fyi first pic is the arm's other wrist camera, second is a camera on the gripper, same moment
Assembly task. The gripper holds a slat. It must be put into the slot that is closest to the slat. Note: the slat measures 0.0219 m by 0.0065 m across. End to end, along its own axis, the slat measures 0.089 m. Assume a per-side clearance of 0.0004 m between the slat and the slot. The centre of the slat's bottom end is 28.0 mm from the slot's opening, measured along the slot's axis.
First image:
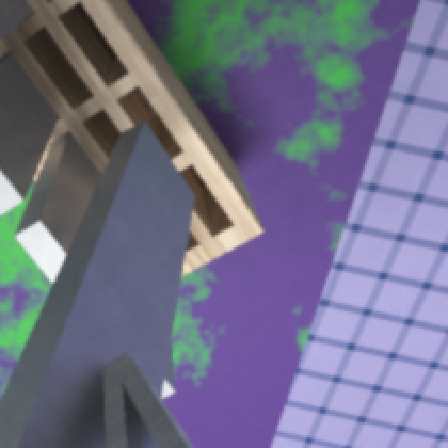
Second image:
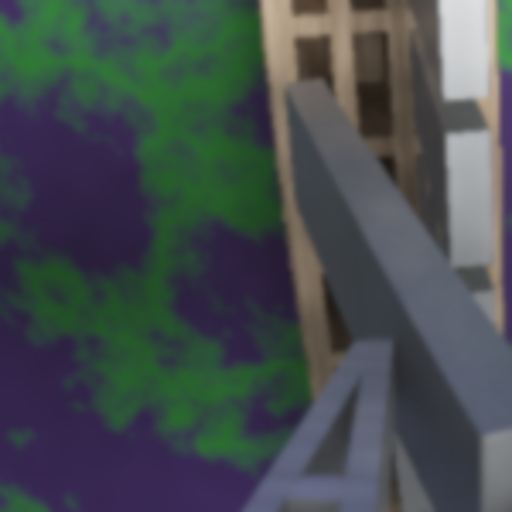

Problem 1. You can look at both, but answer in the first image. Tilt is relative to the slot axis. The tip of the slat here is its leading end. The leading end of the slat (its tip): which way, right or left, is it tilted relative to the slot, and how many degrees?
Right, 10°
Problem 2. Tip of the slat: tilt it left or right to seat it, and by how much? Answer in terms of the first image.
Left by 10°
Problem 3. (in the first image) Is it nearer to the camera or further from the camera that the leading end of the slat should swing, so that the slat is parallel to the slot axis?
further
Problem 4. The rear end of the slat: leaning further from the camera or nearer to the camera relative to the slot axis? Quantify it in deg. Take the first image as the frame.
further, 6°
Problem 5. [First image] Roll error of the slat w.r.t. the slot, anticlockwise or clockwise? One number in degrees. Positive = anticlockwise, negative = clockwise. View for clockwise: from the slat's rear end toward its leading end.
-1
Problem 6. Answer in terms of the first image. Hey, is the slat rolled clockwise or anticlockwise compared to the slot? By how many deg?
clockwise, 1°
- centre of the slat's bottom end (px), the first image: [158, 164]
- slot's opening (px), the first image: [150, 126]
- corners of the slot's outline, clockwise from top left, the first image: [115, 100], [138, 85], [184, 152], [162, 165]
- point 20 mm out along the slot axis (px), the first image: [152, 152]
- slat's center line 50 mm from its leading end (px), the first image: [114, 314]
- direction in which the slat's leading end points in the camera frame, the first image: [0.24, -0.45, 0.86]
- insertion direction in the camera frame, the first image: [0.08, -0.35, 0.93]
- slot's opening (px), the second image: [316, 90]
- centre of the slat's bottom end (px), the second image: [307, 142]
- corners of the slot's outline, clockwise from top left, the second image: [293, 36], [330, 34], [339, 141], [304, 143]
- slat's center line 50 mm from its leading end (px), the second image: [387, 294]
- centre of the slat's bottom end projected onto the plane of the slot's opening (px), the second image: [311, 87]
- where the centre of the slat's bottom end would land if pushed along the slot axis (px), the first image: [155, 126]
